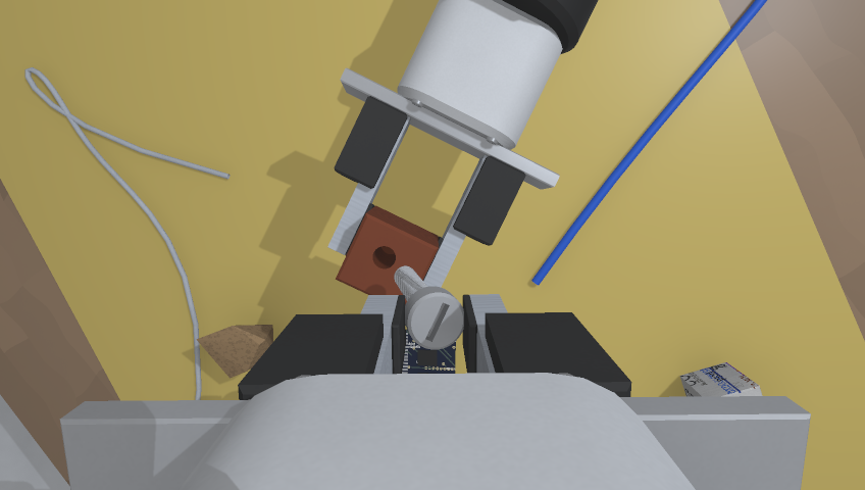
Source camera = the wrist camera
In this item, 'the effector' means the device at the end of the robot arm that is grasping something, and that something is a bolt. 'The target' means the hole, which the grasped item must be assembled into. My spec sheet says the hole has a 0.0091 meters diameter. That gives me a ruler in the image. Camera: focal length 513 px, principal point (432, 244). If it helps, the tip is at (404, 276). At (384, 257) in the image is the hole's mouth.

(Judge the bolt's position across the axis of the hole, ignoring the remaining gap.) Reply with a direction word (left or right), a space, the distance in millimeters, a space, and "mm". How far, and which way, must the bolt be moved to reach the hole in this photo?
left 9.0 mm
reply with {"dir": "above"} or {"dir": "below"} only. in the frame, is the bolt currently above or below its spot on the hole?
{"dir": "below"}
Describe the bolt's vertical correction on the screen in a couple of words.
Move it up
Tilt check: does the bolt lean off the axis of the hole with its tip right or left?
Left
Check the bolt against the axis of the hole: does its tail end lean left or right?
Right
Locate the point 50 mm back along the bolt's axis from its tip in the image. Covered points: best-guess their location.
(434, 317)
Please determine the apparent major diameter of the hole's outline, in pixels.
23 px
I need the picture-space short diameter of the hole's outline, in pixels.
23 px
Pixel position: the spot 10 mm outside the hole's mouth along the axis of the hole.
(381, 262)
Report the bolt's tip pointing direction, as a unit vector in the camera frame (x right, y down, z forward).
[-0.21, -0.16, 0.97]
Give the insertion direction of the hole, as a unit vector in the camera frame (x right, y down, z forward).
[0.00, -0.16, 0.99]
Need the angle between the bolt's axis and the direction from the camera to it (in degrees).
15°
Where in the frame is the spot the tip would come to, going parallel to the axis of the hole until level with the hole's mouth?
(407, 266)
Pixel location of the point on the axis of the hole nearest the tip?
(379, 267)
